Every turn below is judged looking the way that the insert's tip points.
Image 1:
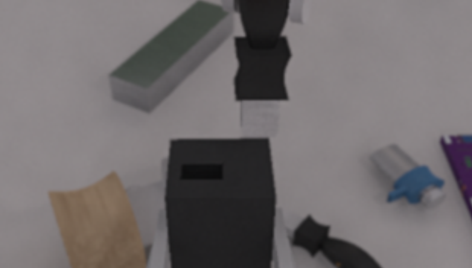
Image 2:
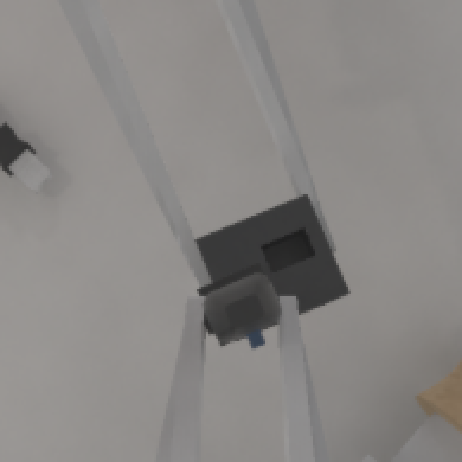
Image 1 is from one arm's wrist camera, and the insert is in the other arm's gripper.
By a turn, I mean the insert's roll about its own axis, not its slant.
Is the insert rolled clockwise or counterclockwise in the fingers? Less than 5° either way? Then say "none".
Counterclockwise
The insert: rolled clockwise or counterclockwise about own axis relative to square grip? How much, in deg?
23° counterclockwise
